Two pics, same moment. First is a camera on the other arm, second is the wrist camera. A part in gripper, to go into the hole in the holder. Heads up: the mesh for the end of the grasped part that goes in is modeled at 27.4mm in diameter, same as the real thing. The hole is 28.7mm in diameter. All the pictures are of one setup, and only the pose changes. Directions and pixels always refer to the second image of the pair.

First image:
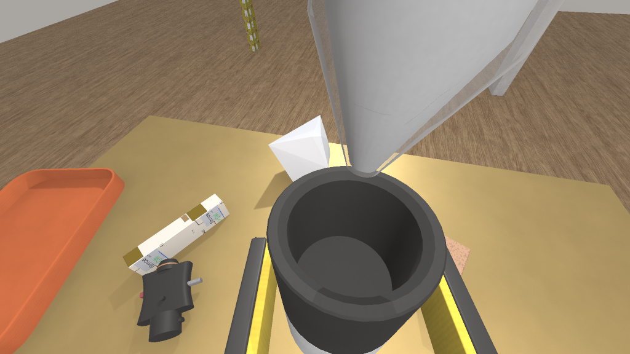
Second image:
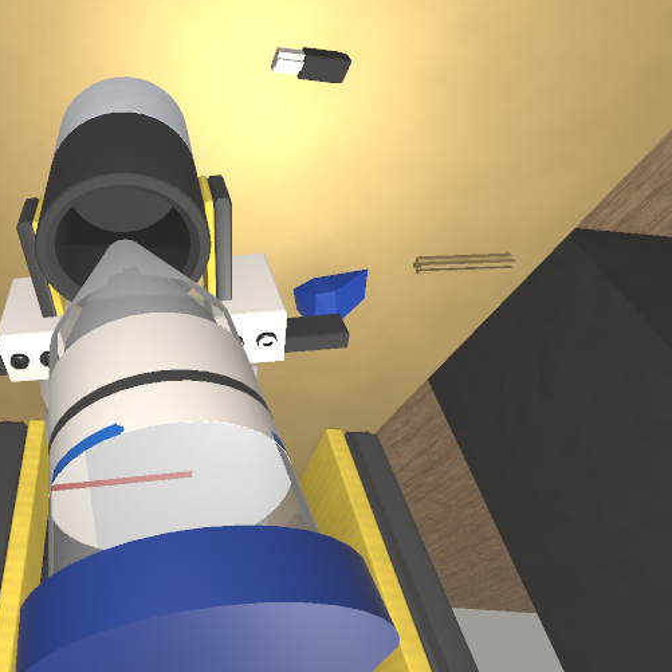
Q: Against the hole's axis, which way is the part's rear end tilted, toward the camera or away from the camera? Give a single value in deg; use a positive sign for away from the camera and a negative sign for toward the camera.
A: -2

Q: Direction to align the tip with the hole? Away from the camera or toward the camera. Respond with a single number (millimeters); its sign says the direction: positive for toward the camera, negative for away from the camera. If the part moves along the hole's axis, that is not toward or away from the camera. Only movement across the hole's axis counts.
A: -7
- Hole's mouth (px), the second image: (122, 253)
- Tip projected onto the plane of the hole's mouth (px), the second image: (124, 225)

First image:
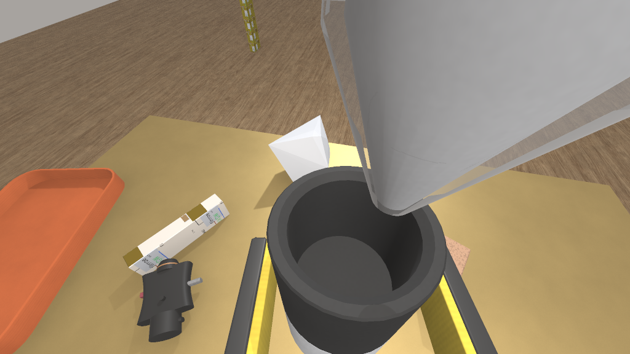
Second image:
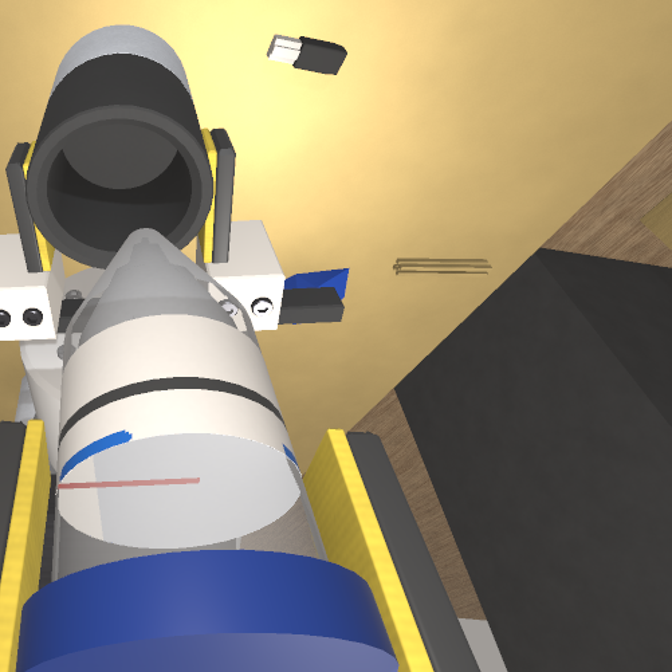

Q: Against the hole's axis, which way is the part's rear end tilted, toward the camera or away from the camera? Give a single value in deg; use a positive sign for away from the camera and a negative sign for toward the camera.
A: +2

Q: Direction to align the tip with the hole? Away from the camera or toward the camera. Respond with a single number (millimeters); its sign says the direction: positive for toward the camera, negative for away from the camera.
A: +3
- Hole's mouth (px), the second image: (118, 198)
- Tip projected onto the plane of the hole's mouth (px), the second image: (143, 210)
